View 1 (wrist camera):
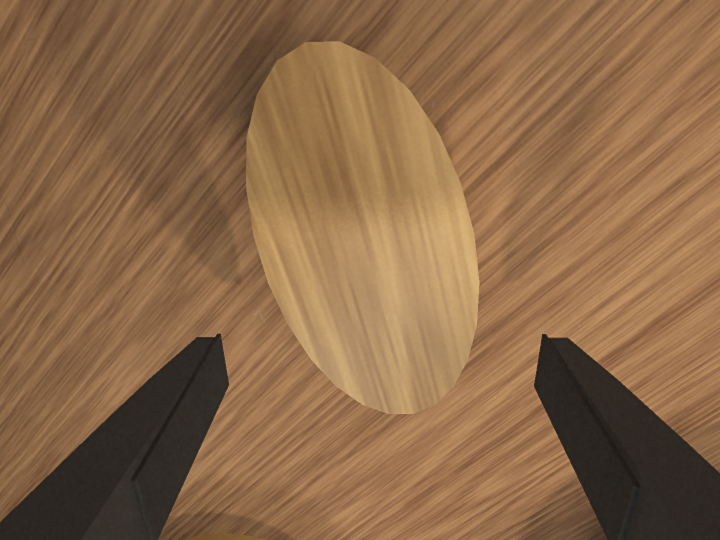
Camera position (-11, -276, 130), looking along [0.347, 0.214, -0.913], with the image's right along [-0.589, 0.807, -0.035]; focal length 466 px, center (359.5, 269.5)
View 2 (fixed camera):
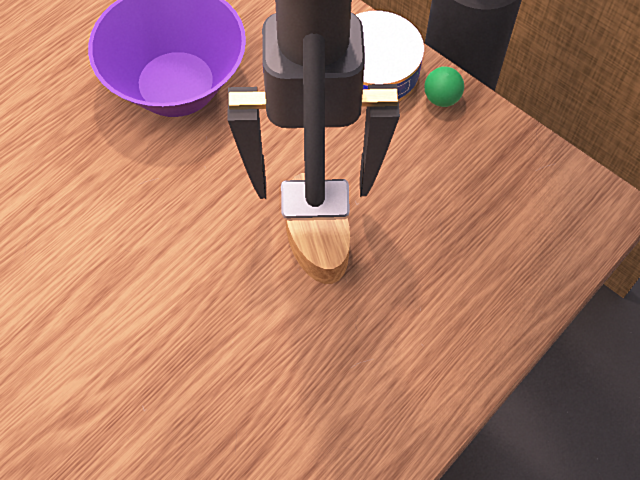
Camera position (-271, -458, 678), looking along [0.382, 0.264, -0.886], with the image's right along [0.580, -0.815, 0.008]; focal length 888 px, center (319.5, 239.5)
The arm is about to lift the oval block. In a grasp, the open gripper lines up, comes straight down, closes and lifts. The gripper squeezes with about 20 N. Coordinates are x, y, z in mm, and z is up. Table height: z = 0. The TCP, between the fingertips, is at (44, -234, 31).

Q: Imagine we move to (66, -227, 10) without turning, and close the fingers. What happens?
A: A finger catches its edge, and pushes it aside.
